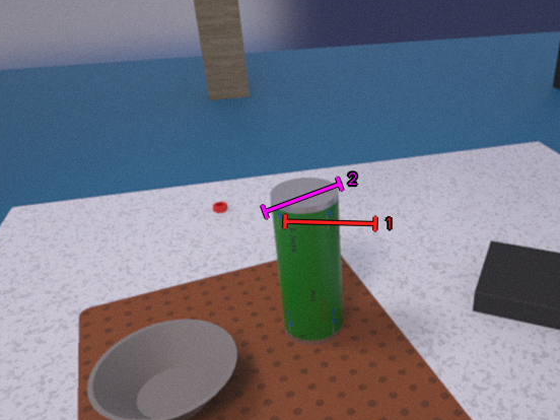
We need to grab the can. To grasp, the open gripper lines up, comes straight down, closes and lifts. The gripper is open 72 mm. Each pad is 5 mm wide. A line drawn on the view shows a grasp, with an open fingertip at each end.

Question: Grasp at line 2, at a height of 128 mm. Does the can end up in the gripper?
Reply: Yes
